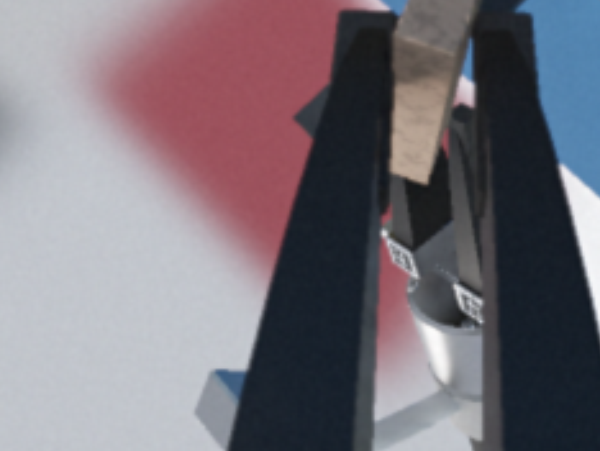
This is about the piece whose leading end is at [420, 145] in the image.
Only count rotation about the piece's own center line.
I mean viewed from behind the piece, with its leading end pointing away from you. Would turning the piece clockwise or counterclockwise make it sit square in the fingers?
Counterclockwise
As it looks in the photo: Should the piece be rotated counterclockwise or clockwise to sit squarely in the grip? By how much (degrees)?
18 degrees counterclockwise
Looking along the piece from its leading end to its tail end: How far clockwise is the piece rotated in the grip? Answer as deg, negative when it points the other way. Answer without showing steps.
-18
